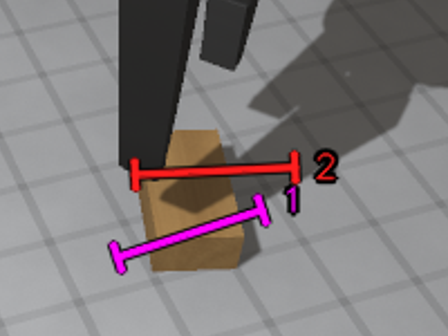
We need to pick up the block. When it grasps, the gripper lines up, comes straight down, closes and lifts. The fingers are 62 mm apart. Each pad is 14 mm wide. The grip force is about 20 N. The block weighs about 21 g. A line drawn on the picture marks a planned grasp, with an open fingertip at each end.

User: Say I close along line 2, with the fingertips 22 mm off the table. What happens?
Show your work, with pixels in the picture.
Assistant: Open fingertips: [135, 174] and [295, 167]
Way in: clear.
Between the pads: nothing. They close 3 mm short of it.
Answer: The fingers miss it, and close on air.
